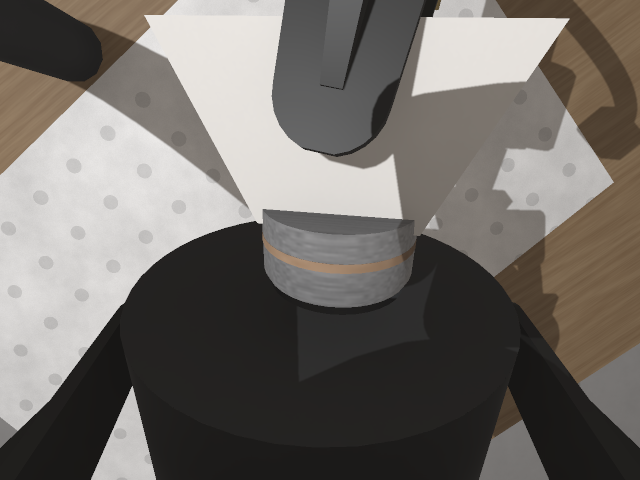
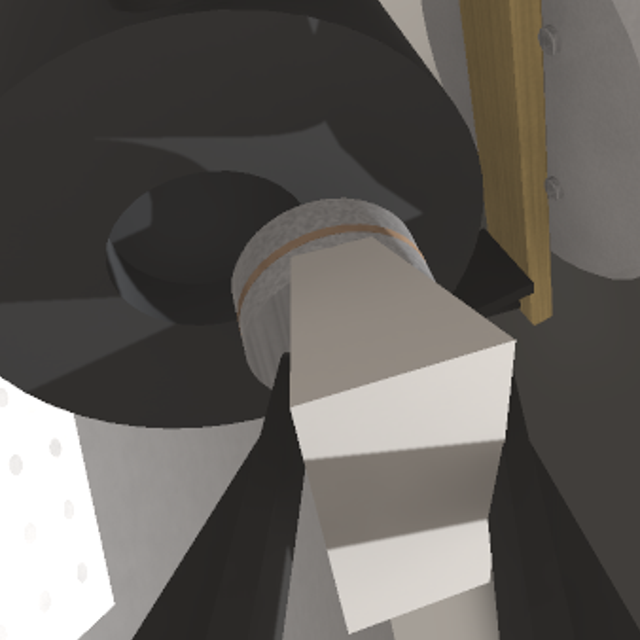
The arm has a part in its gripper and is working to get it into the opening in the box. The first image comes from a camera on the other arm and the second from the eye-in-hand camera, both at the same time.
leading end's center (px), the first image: (337, 267)
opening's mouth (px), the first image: (337, 275)
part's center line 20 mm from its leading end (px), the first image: (341, 170)
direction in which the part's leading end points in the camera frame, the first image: [-0.02, 0.91, 0.42]
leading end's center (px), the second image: (324, 269)
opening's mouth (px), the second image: (214, 254)
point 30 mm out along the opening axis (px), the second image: (245, 399)
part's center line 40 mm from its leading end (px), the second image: (407, 495)
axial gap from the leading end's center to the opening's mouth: 11.1 mm
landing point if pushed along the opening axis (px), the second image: (308, 225)
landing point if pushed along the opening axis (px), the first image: (335, 313)
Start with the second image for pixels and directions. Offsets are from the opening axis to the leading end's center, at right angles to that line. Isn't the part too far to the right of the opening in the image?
Yes
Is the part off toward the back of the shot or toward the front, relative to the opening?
Toward the front
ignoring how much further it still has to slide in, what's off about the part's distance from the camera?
it's too close
